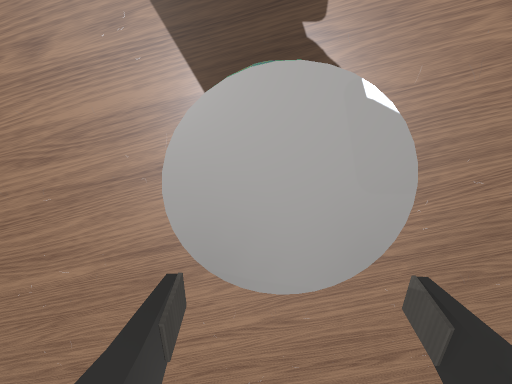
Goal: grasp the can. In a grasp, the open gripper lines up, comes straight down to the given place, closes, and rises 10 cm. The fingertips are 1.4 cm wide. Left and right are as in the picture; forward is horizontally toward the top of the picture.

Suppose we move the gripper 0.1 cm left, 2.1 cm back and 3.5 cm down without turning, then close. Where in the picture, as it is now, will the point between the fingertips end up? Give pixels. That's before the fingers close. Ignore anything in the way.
(282, 270)

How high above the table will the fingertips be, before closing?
8.0 cm

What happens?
The fingers miss it, and close on air.

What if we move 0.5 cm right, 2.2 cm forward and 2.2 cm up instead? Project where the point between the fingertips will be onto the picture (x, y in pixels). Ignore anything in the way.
(334, 287)

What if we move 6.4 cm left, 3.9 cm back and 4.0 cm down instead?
(156, 290)
